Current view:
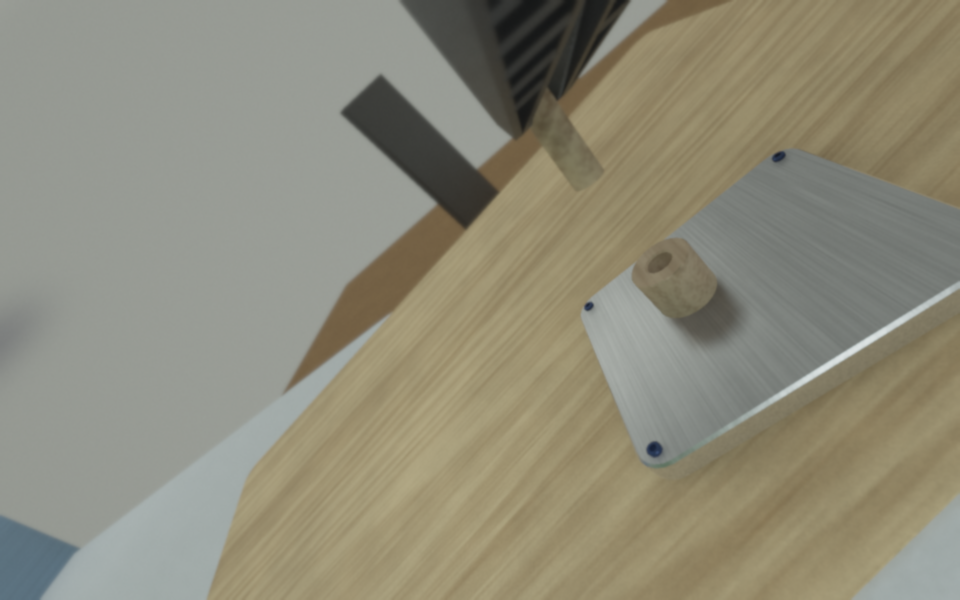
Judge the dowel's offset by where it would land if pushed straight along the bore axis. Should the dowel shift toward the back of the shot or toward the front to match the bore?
Toward the back

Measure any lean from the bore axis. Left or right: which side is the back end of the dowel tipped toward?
Right

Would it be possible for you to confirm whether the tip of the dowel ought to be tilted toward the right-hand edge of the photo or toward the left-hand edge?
It ought to be tilted toward the right-hand edge.

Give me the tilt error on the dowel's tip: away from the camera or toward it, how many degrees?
Toward the camera, 4°

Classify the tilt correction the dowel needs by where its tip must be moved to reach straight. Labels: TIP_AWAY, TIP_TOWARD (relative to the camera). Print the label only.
TIP_AWAY

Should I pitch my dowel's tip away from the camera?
Yes.
